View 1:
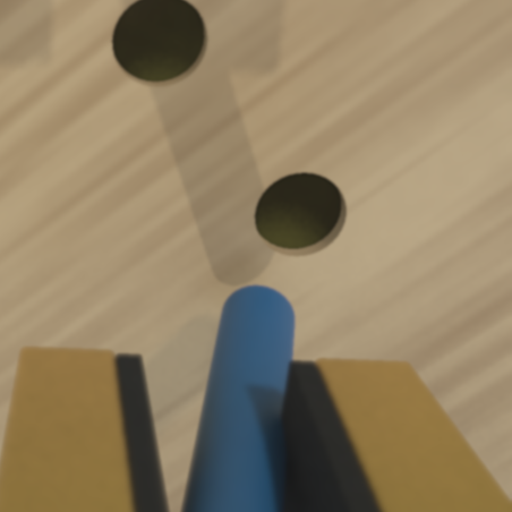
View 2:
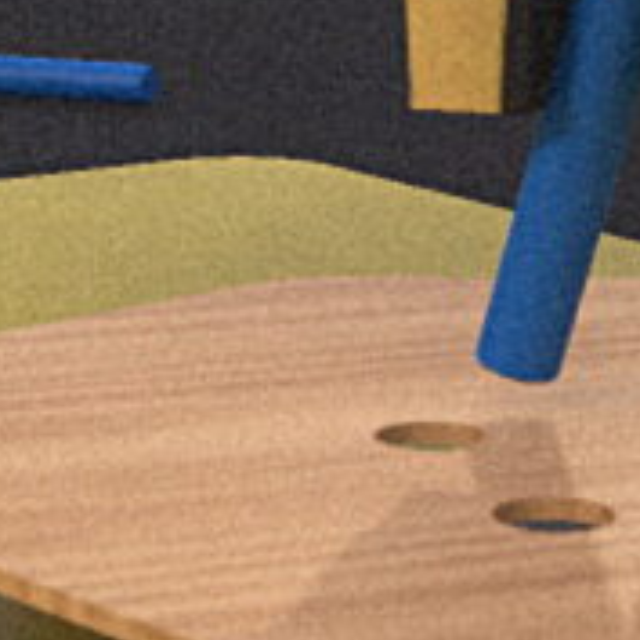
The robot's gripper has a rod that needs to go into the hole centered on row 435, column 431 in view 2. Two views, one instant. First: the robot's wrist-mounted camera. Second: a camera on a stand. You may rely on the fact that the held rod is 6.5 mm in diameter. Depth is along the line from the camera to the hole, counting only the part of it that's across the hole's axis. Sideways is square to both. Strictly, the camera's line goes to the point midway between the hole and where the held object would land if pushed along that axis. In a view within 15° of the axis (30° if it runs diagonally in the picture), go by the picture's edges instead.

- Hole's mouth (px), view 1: (300, 214)
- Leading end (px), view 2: (515, 368)
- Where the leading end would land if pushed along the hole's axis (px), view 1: (251, 299)
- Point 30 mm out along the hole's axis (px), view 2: (437, 16)
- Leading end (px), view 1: (258, 316)
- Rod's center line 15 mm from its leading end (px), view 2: (570, 177)
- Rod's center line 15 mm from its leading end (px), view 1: (247, 399)
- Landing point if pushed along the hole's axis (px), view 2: (514, 412)
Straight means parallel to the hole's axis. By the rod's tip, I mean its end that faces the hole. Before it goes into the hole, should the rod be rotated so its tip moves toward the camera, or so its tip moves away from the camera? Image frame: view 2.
It should be rotated so its tip moves toward the camera.
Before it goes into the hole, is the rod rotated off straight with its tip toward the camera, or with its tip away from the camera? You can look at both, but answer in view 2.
It's rotated with its tip away from the camera.
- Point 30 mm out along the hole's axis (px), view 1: (409, 386)
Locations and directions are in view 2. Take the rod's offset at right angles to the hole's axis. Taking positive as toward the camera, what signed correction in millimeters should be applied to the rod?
+7.2 mm
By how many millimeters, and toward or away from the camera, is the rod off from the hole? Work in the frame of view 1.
5.7 mm away from the camera.
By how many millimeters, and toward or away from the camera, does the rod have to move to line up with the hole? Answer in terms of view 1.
5.7 mm toward the camera.
